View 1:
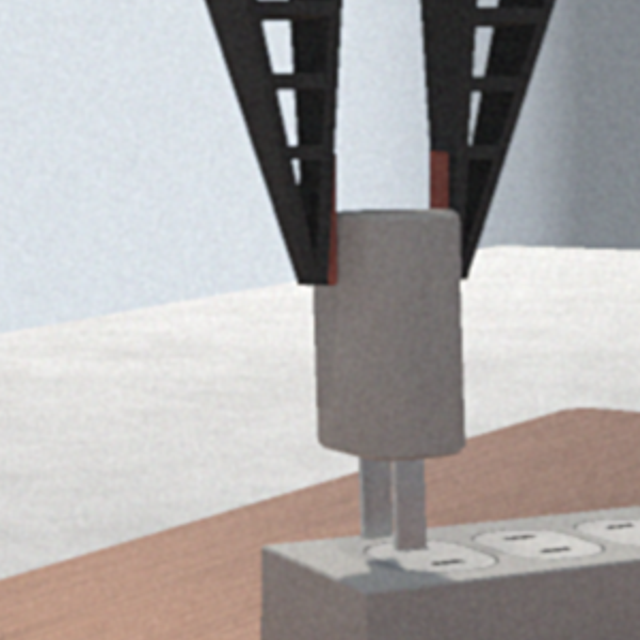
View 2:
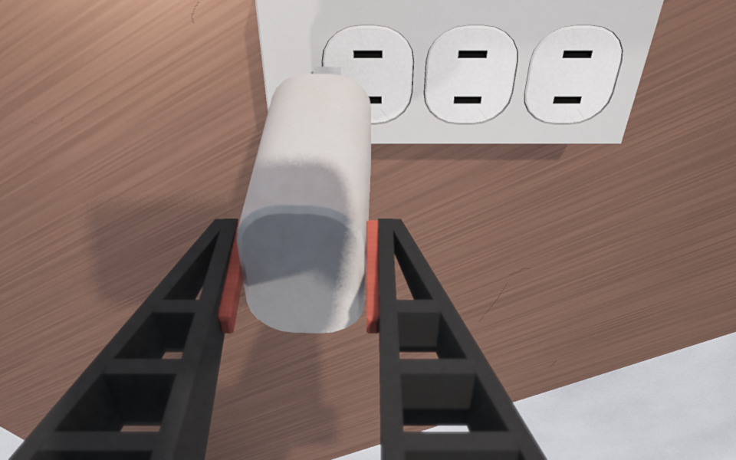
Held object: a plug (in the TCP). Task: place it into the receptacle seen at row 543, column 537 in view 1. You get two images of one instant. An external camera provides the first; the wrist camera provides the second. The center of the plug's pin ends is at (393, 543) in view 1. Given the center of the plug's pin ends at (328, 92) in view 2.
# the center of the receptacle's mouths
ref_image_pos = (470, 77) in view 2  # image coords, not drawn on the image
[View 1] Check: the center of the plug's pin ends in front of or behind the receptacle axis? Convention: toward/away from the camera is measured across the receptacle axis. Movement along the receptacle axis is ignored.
In front
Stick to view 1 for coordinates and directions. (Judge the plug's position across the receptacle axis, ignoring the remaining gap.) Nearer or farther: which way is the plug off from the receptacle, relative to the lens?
Nearer
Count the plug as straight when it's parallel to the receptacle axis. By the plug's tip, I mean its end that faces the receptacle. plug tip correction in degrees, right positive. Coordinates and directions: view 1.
-2
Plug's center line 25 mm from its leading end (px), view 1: (389, 413)
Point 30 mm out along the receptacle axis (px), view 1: (539, 394)
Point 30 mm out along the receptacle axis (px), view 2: (485, 151)
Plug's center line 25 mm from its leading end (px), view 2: (320, 151)
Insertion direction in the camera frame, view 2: [0.00, -0.68, 0.73]
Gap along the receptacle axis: 3.6 mm
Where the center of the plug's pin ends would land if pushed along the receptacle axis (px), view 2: (329, 84)
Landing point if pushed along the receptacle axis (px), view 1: (393, 562)
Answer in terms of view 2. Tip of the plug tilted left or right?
Right
